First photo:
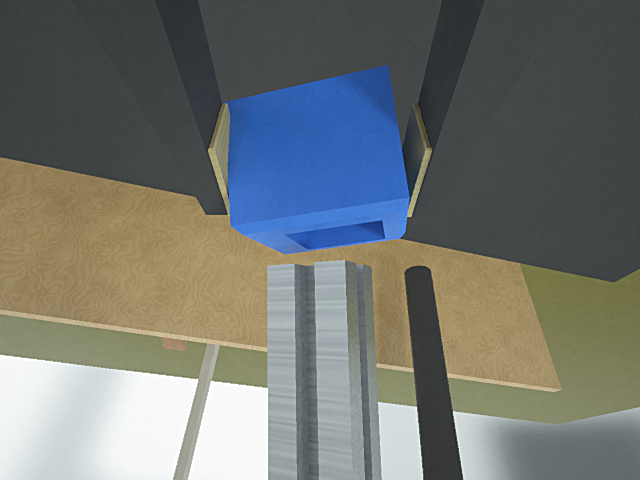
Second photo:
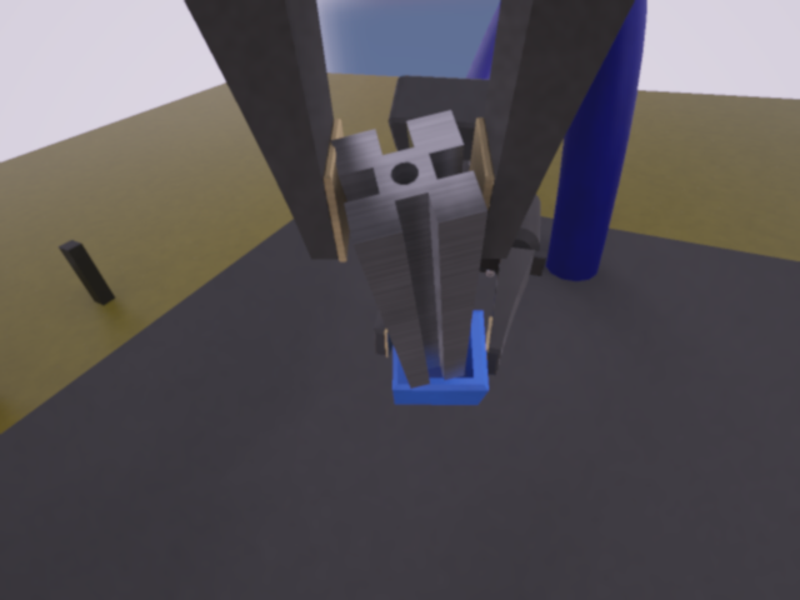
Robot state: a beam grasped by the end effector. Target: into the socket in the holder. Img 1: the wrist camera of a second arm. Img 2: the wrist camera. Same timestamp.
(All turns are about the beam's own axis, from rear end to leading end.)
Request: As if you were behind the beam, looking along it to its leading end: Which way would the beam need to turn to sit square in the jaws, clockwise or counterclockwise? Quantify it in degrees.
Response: clockwise, 13°
